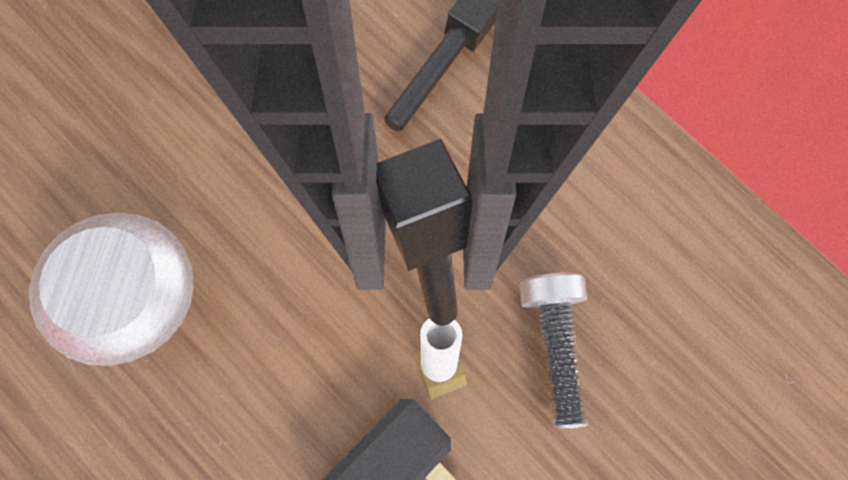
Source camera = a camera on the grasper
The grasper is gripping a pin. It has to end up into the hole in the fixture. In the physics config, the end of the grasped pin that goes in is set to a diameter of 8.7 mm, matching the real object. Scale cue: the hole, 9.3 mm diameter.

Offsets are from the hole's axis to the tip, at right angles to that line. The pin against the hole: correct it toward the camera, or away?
toward the camera
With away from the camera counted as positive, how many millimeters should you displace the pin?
-1.0 mm
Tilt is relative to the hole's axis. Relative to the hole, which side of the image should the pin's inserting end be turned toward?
Left
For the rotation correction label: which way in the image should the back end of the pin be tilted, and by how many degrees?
Right, 5°
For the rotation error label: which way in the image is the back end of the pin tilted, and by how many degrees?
Left, 5°
